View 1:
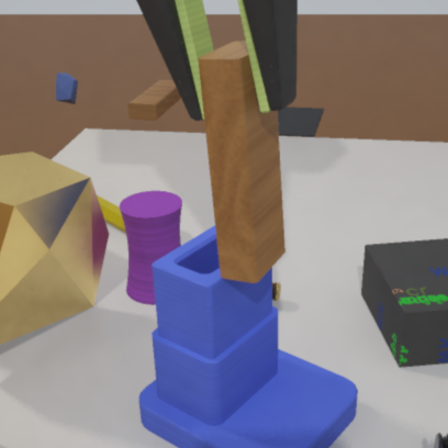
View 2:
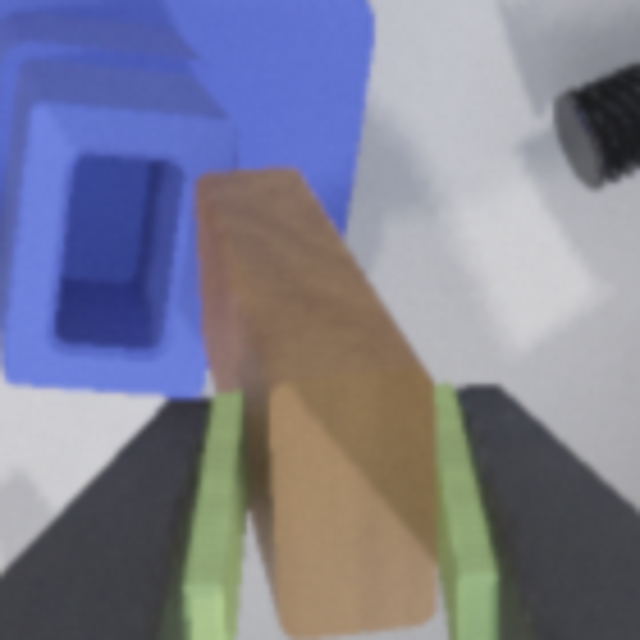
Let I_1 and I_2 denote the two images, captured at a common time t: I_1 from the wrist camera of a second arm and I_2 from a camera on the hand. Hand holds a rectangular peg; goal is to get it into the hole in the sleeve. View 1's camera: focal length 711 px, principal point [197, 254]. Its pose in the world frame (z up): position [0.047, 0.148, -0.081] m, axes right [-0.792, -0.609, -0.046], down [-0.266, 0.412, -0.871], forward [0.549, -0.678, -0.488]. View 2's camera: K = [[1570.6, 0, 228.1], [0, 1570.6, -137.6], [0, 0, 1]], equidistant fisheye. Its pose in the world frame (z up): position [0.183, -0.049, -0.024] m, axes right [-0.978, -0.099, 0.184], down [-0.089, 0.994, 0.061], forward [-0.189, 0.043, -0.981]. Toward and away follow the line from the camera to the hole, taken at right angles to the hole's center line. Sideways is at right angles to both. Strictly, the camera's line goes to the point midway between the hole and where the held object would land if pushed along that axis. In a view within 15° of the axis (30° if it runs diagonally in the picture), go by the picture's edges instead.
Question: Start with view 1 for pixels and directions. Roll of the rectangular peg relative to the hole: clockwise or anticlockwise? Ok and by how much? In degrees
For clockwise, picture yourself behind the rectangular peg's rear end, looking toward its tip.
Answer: 10.5 deg anticlockwise

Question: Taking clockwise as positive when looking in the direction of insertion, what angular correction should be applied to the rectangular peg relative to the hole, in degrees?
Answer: 10.5°

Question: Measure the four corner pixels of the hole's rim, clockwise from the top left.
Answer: [174, 261], [219, 233], [250, 243], [206, 273]

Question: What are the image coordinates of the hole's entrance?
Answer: [213, 252]

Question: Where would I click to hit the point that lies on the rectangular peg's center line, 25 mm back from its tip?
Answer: [247, 181]

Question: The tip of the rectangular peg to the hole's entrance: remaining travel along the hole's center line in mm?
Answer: 0.8 mm

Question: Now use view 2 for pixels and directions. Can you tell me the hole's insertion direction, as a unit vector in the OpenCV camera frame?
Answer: [-0.18, -0.06, 0.98]

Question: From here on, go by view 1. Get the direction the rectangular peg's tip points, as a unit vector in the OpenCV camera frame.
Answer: [0.11, 0.89, 0.44]

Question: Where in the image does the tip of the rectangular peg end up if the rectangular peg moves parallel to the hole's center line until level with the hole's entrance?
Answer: [253, 265]

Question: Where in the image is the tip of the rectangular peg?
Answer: [253, 263]

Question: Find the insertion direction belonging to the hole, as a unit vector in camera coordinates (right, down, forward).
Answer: [0.05, 0.87, 0.49]

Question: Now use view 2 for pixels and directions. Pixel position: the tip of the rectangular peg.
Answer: [252, 264]

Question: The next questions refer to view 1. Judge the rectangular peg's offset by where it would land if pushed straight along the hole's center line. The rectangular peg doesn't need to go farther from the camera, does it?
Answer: Yes, it does.

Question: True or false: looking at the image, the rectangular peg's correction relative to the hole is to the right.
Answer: False

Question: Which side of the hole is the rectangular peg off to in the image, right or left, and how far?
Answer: Right, 11.7 mm

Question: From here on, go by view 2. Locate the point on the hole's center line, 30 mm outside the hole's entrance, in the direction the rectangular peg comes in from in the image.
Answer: [160, 358]

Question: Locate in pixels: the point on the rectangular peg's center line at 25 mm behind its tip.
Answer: [286, 344]

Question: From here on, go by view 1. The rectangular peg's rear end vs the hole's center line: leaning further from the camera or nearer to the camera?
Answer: further

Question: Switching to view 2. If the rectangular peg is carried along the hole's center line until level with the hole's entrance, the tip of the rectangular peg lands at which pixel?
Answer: [251, 262]

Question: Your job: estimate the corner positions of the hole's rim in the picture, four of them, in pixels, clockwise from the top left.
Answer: [75, 154], [188, 164], [162, 354], [53, 346]

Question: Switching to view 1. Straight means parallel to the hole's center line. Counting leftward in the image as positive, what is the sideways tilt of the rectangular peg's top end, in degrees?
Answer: 3.5°

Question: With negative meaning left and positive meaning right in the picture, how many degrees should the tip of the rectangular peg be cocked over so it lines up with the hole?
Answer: -3.5°

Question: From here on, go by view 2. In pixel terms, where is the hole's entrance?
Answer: [119, 256]

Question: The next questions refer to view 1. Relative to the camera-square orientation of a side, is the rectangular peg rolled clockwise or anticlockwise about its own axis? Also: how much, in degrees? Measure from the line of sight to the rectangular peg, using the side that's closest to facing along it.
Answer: 27.2 deg clockwise

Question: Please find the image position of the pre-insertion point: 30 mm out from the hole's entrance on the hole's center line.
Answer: [209, 158]

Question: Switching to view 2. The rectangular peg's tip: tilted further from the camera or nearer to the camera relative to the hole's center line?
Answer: further

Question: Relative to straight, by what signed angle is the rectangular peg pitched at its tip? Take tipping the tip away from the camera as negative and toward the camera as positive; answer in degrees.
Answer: -2.6°
